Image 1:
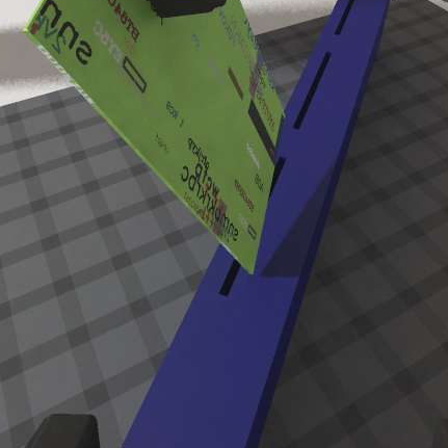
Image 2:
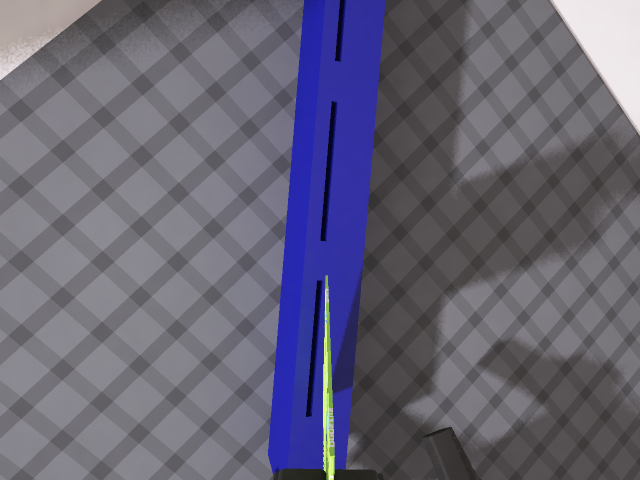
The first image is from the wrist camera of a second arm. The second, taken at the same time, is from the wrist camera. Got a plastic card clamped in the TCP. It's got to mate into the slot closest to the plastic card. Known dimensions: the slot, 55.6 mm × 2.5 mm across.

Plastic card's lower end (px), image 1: [269, 188]
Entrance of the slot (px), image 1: [257, 217]
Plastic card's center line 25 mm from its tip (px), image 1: [242, 140]
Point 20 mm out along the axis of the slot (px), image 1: [257, 172]
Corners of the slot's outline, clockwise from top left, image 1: [279, 156], [286, 158], [227, 296], [218, 293]
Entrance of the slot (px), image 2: [314, 348]
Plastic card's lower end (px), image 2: [325, 340]
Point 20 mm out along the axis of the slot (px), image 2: [327, 365]
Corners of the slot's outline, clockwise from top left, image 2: [317, 280], [323, 280], [311, 416], [305, 416]
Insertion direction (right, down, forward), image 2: [-0.25, -0.05, 0.97]
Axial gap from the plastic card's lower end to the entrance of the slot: 8 mm
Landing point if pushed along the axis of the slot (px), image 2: [319, 335]
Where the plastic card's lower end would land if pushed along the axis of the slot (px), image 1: [268, 205]
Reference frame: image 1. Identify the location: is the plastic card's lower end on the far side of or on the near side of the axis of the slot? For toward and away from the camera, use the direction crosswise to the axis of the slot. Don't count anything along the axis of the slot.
Far side
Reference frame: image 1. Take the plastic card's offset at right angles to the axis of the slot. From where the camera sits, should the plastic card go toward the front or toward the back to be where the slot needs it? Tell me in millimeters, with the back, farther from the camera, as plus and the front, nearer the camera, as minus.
-5 mm
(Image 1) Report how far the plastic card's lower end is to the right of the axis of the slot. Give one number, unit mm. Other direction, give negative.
+3
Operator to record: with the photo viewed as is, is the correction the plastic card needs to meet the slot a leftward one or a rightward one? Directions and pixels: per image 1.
Leftward
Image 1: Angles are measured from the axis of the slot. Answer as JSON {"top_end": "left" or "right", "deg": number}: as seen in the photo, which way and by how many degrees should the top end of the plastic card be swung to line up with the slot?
{"top_end": "right", "deg": 17.2}
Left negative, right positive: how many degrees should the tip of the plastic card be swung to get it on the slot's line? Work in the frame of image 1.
-17.2°
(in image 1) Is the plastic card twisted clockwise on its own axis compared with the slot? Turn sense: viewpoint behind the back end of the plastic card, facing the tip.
No
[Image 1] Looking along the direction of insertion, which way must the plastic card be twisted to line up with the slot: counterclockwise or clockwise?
clockwise
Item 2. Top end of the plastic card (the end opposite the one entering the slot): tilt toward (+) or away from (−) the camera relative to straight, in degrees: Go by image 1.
11.7°
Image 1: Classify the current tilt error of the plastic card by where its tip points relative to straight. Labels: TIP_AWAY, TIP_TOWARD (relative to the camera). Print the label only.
TIP_AWAY
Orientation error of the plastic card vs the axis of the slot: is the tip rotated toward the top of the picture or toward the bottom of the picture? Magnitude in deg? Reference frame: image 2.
14.6° up
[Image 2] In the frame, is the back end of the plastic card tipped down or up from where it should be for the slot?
down
